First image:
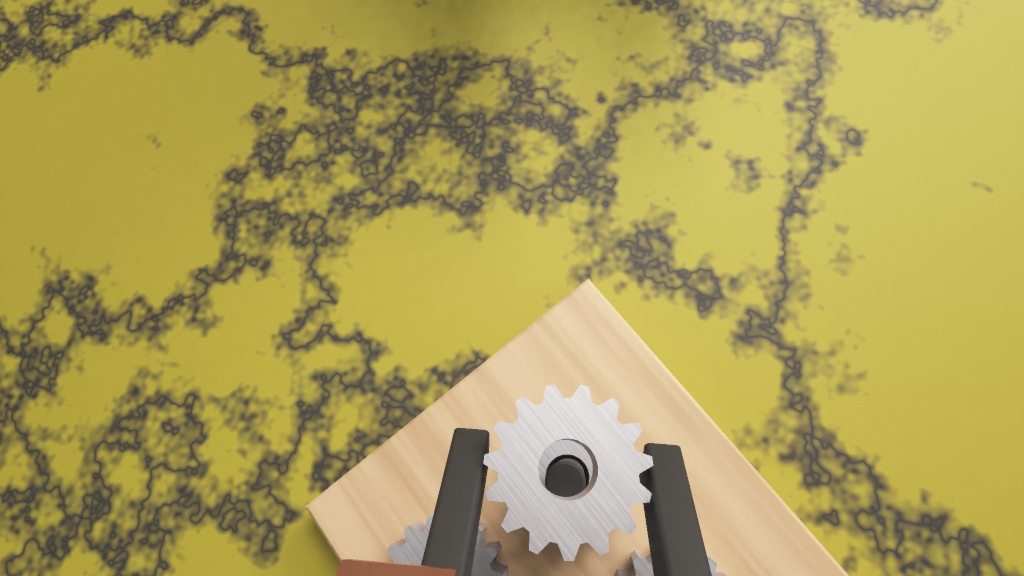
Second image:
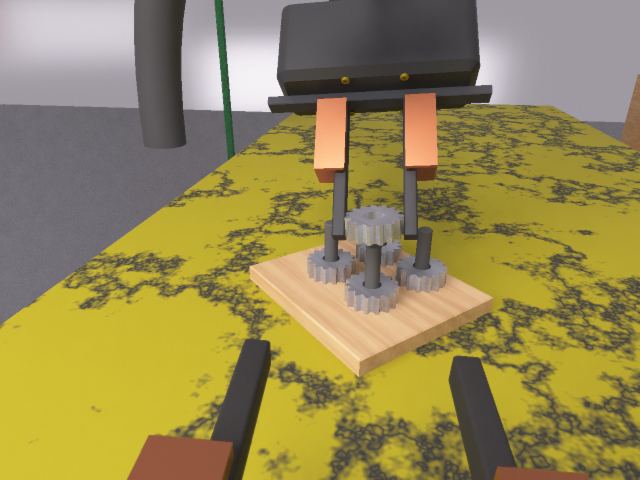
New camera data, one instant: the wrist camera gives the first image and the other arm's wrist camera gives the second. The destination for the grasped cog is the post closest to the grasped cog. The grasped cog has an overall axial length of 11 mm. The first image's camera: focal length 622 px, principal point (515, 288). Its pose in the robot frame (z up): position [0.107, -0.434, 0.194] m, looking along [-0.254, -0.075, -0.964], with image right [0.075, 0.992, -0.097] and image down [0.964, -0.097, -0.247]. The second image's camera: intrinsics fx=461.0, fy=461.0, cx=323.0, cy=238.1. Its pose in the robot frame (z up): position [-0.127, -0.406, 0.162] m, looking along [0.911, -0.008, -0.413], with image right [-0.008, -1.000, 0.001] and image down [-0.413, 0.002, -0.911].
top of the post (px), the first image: (565, 482)
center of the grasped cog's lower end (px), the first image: (565, 468)
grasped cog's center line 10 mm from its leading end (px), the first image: (567, 469)
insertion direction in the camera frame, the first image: [0.10, 0.25, 0.96]
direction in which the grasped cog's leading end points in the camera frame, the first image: [0.03, 0.26, 0.97]
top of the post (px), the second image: (373, 245)
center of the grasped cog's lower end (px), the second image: (374, 233)
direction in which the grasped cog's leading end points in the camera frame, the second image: [0.07, 0.91, 0.42]
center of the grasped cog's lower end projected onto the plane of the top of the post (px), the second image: (373, 247)
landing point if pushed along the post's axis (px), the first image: (566, 466)

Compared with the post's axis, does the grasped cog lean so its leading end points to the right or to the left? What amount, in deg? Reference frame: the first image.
4° left

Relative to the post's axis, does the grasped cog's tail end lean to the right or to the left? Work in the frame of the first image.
right

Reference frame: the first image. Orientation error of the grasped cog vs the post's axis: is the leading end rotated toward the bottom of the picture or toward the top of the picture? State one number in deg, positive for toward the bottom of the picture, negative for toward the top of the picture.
1

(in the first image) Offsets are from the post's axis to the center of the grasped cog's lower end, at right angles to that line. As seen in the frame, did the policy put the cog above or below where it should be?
Above

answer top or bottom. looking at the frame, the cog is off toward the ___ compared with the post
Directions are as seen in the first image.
top

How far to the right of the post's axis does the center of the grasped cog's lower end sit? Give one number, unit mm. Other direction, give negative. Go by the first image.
0.2

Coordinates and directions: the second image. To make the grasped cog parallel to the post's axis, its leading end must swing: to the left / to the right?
left

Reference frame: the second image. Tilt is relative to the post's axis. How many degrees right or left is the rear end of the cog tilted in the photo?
4° left.

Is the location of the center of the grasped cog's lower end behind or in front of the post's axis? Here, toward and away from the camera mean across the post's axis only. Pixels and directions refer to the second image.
in front

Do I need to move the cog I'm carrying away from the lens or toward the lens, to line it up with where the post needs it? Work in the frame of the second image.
I need to move it away from the lens.
